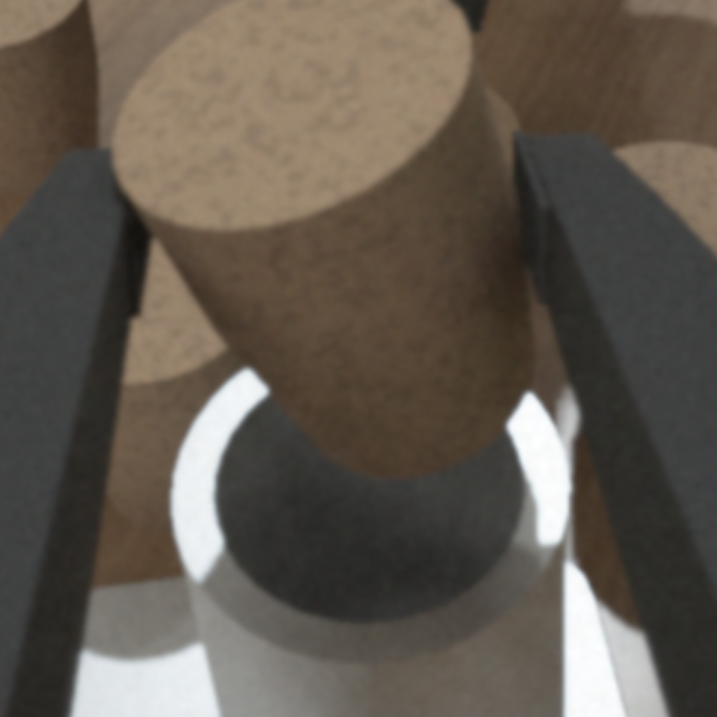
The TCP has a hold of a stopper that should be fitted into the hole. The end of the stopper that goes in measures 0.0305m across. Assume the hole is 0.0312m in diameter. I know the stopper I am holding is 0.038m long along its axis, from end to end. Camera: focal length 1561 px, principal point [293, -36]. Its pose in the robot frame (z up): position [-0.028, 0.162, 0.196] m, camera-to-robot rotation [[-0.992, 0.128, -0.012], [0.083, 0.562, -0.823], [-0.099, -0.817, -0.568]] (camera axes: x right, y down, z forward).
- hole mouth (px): [367, 479]
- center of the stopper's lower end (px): [416, 373]
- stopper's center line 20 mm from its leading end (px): [352, 232]
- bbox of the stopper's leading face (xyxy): [300, 279, 535, 478]
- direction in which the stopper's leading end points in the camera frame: [0.33, 0.78, 0.53]
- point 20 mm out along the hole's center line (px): [352, 343]
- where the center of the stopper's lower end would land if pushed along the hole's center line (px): [421, 438]
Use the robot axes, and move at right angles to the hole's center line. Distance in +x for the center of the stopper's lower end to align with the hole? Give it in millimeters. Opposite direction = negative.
6
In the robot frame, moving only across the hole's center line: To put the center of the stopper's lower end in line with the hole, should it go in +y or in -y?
+y
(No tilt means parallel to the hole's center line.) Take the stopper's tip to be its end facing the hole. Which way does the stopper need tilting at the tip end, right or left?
Left
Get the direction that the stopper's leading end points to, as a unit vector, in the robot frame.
[-0.23, 0.03, -0.97]
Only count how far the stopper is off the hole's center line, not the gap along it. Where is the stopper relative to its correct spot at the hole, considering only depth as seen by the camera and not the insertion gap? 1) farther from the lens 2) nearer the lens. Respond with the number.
1
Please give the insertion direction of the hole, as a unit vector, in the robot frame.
[0.00, 0.00, -1.00]
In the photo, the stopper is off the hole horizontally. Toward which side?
The right side
